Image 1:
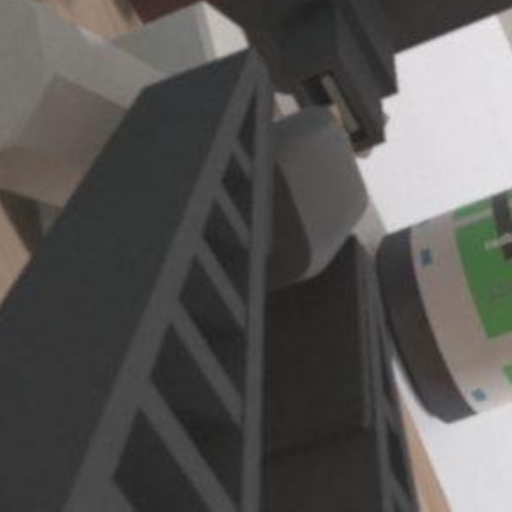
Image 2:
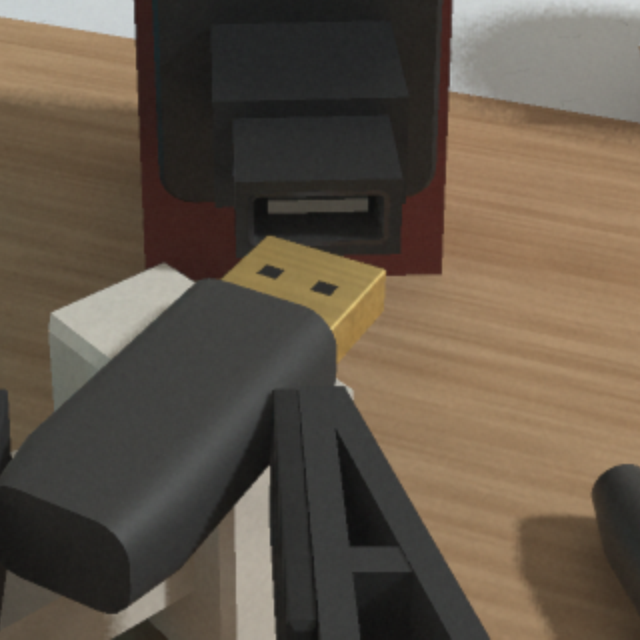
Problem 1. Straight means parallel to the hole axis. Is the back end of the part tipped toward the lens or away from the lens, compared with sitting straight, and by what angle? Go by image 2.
Toward the lens, 5.3°
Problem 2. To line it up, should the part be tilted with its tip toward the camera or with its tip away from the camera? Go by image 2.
Tilt it 5.3° with its tip toward the camera.
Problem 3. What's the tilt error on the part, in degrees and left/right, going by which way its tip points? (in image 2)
29.9° right
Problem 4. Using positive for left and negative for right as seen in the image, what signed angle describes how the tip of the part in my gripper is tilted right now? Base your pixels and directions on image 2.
-29.9°
